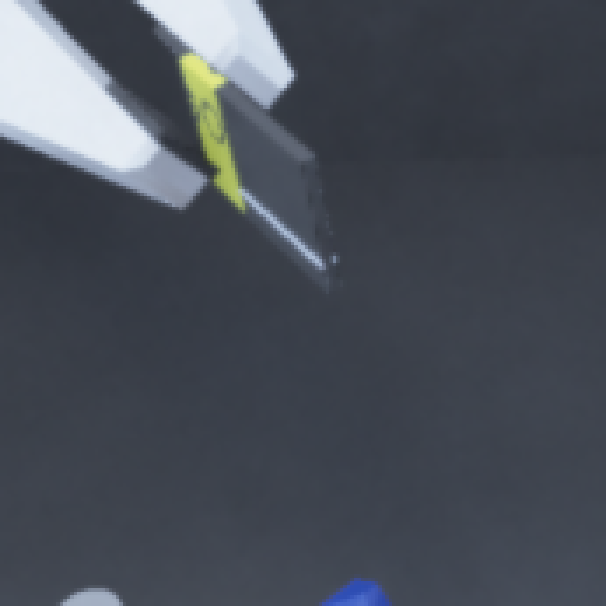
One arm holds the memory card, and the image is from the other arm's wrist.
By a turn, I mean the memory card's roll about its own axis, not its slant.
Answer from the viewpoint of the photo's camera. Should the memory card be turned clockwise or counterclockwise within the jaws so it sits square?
Counterclockwise
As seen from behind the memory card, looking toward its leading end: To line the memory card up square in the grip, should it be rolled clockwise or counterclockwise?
Clockwise
